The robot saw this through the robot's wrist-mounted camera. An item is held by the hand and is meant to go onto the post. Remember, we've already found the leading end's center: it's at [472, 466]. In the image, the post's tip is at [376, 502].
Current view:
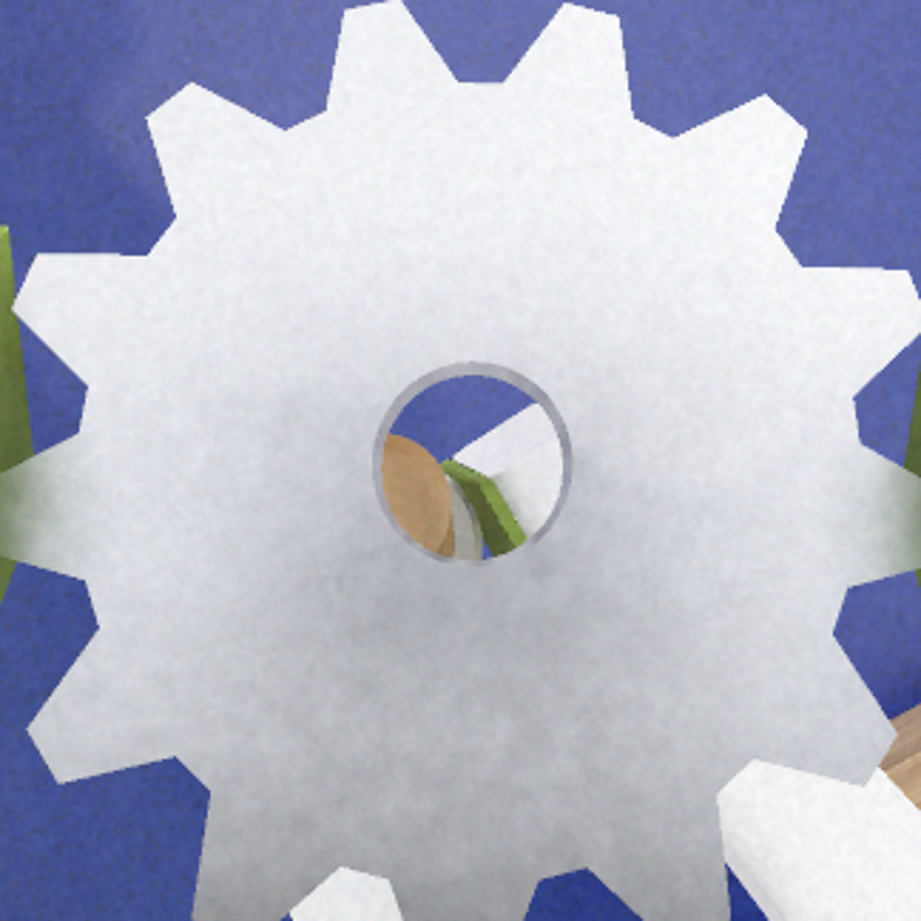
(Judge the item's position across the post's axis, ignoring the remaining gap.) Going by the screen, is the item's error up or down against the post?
The error is down on the screen.
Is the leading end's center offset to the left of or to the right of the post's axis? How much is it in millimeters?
6.9 mm right
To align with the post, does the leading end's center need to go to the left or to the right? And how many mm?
6.9 mm left
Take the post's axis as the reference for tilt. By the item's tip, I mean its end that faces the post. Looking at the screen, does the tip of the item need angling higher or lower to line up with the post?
Lower
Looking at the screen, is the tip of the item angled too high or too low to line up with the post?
Too high
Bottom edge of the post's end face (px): [374, 558]
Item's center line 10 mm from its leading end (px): [472, 462]
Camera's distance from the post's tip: 12.3 cm
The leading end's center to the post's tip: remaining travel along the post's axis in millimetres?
Unclear when looking along the axis: probably 11 to 24 mm. A side view would settle it.
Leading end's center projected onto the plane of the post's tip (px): [473, 514]
